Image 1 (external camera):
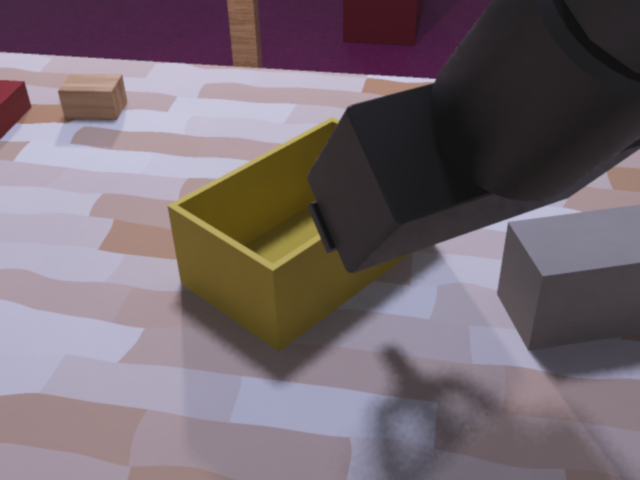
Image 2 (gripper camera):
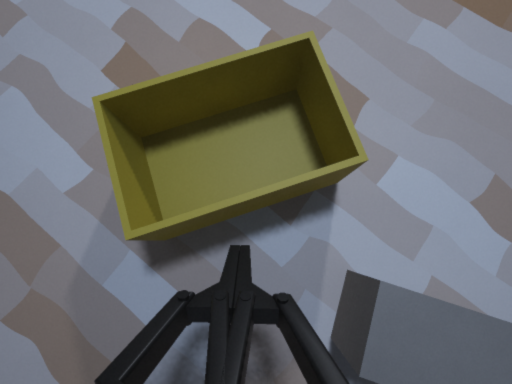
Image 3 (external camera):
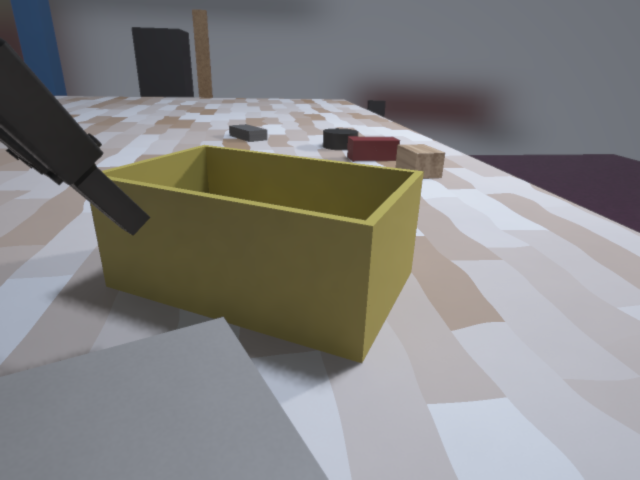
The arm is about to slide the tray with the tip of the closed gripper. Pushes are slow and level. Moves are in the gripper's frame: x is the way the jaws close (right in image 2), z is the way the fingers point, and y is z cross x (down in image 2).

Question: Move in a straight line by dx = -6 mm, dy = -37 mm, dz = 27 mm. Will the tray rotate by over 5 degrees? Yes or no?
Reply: No

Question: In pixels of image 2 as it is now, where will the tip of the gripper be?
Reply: (233, 169)

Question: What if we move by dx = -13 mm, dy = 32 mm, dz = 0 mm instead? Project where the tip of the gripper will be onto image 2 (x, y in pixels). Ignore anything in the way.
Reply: (219, 293)

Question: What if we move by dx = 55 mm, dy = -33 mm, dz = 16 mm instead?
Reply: (343, 185)

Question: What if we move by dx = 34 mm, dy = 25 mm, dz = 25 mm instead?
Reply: (294, 258)

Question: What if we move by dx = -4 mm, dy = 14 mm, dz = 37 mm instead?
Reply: (238, 233)

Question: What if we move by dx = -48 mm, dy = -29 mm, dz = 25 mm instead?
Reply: (160, 182)

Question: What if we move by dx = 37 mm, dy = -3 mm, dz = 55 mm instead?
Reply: (296, 200)

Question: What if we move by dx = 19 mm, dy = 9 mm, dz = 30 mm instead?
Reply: (271, 234)
